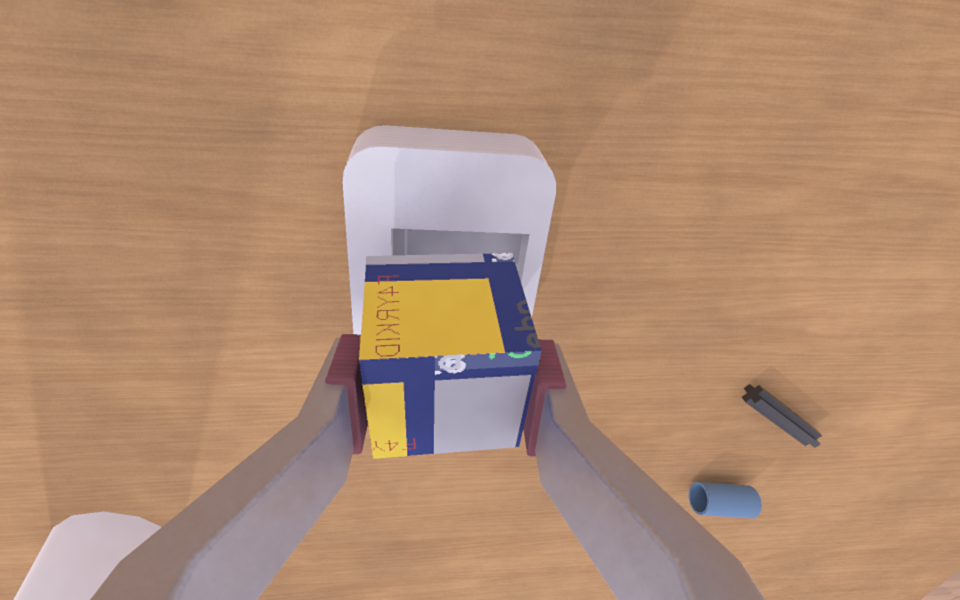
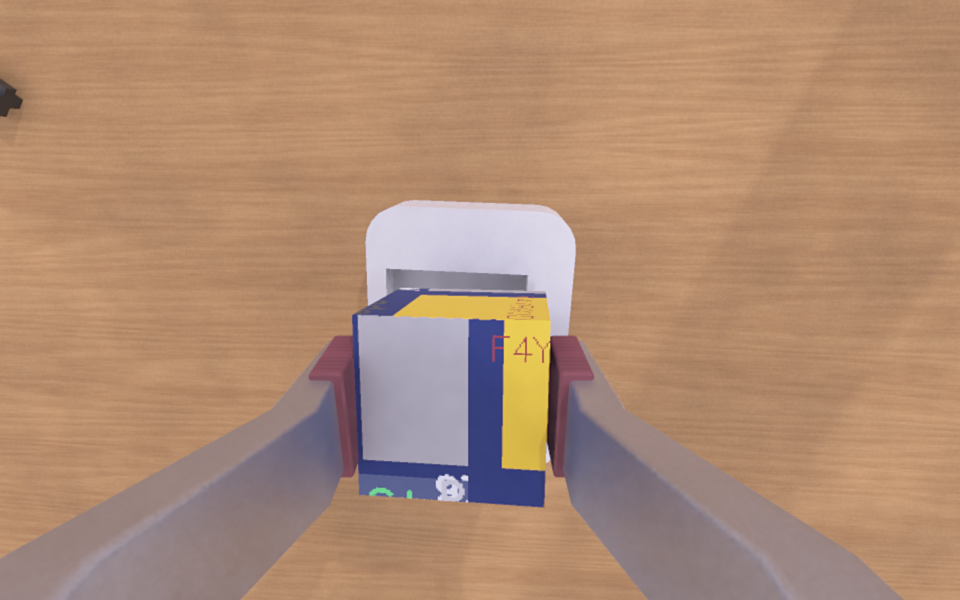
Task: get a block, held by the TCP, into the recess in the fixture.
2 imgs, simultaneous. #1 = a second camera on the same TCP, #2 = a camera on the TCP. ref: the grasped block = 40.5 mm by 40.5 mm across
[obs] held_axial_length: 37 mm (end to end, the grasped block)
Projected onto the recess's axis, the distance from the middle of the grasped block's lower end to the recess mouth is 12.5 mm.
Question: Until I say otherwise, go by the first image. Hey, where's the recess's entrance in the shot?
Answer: (457, 288)
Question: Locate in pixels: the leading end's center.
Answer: (439, 307)
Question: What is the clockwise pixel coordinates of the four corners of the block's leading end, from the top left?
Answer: (366, 255), (512, 252), (498, 349), (376, 355)
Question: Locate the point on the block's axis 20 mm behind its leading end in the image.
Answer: (444, 357)
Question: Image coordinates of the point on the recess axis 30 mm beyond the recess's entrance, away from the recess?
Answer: (462, 348)
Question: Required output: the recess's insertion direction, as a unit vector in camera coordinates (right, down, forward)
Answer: [-0.09, -0.58, 0.81]
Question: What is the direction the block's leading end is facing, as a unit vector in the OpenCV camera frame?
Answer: [-0.13, -0.67, 0.73]
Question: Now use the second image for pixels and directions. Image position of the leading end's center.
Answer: (471, 359)
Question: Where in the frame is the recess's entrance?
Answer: (455, 338)
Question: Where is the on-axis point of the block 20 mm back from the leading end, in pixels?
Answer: (461, 384)
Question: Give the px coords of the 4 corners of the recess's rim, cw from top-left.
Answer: (385, 268), (528, 275), (520, 404), (388, 396)
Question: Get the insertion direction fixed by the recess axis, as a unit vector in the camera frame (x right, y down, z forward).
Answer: [0.06, -0.29, 0.96]
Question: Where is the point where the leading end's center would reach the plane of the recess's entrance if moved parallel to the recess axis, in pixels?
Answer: (474, 343)
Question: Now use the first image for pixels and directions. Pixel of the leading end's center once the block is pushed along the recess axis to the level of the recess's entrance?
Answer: (438, 285)
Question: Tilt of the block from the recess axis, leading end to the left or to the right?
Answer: left
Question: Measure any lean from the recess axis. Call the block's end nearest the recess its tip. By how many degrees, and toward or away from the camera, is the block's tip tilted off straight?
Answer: 6.8 degrees, toward the camera.
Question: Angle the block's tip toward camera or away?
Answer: away
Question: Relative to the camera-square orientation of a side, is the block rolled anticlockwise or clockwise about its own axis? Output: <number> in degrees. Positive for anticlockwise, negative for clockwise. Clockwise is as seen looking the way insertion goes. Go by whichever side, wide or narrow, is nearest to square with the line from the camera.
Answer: -5.2
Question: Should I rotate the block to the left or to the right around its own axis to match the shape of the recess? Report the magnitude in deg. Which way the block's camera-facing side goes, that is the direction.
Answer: right, 2.0°
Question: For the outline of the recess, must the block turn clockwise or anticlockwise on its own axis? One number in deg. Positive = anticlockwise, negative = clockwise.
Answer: -2.0
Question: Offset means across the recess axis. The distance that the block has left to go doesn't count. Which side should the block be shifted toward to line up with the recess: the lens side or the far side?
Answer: the far side
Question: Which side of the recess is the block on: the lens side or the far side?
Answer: the lens side
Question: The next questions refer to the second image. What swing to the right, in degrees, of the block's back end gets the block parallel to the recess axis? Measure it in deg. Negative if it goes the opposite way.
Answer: +4.1
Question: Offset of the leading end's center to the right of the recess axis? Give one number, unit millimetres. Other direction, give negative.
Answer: +6.2
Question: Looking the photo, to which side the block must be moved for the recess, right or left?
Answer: Left
